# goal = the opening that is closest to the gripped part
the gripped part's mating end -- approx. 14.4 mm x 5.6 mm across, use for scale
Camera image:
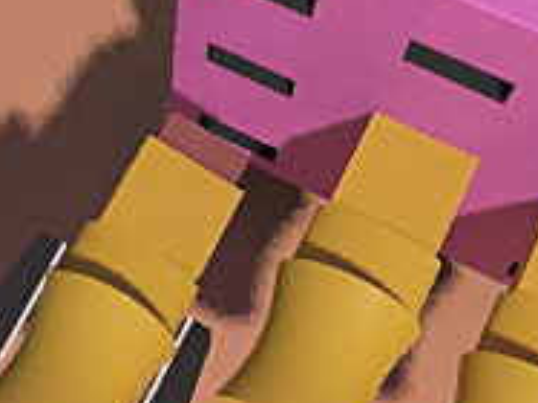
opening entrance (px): (250,70)
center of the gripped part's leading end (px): (206,140)
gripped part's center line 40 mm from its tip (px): (94,341)
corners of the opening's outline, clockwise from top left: (208,41), (295,81), (291,98), (206,59)
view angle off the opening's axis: 65 deg
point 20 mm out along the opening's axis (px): (194,171)
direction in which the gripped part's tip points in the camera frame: [0.48, -0.73, 0.49]
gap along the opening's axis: 1.19 cm
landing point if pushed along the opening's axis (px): (238,81)
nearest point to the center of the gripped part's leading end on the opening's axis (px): (217,129)

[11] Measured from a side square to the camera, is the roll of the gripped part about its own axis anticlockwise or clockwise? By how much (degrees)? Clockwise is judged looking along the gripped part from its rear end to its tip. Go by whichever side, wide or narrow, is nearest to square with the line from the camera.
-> clockwise, 4 deg

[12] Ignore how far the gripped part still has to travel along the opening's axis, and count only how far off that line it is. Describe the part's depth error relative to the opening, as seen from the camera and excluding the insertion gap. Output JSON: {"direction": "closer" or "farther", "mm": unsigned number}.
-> {"direction": "farther", "mm": 5.9}

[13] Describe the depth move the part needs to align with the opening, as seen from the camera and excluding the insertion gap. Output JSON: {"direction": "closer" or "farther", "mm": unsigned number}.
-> {"direction": "closer", "mm": 5.9}

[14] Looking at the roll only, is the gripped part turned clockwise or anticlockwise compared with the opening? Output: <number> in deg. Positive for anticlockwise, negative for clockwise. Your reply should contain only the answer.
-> -13

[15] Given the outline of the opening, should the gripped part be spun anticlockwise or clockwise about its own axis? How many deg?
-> anticlockwise, 13 deg

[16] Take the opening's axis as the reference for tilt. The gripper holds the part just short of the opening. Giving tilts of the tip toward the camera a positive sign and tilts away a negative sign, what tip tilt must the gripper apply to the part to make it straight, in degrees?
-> +8°

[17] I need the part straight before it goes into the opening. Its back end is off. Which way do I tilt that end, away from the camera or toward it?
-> Away from the camera.
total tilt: 8 deg
